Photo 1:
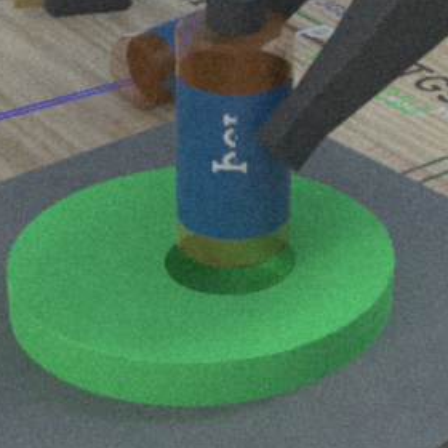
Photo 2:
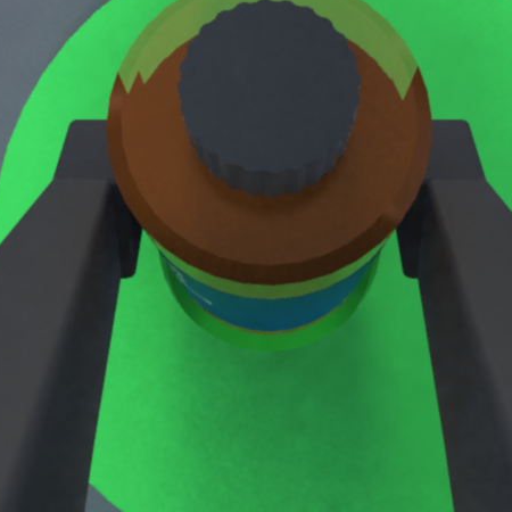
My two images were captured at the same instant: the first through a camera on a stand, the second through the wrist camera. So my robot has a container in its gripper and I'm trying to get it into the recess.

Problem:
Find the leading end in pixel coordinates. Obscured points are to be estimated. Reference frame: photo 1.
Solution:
(233, 242)

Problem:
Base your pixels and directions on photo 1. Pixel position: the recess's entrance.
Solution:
(230, 260)

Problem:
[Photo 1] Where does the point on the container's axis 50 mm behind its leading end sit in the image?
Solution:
(234, 114)

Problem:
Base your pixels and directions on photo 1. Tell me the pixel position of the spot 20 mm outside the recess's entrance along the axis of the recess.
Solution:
(231, 210)

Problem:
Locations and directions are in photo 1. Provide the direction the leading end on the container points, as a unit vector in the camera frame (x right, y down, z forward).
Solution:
[-0.10, 0.91, 0.40]

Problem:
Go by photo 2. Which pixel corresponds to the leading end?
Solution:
(269, 235)

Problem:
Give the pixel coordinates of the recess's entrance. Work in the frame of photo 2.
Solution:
(269, 236)

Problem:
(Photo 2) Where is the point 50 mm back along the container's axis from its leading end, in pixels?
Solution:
(269, 178)

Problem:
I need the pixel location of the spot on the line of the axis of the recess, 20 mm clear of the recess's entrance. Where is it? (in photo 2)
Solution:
(269, 217)

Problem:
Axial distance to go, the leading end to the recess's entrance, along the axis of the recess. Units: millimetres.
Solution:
6.9 mm

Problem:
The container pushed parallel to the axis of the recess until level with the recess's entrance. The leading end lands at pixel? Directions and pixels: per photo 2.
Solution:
(269, 241)

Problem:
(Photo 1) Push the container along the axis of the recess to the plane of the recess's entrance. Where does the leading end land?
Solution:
(233, 259)

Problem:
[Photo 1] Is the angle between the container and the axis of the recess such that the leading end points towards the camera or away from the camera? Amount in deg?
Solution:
0°

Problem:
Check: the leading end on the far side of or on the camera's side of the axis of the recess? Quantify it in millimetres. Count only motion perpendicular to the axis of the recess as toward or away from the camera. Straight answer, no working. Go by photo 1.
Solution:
Far side, 0.6 mm

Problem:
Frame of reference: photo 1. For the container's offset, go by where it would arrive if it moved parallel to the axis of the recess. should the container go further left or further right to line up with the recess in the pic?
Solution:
further left

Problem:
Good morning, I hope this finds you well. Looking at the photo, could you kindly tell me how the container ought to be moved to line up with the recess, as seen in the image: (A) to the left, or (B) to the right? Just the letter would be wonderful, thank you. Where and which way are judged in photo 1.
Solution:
A

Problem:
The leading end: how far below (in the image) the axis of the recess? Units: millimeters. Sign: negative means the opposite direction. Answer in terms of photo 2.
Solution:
1.0

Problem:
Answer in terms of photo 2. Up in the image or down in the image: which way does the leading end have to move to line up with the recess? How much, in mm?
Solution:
Up, 1.0 mm
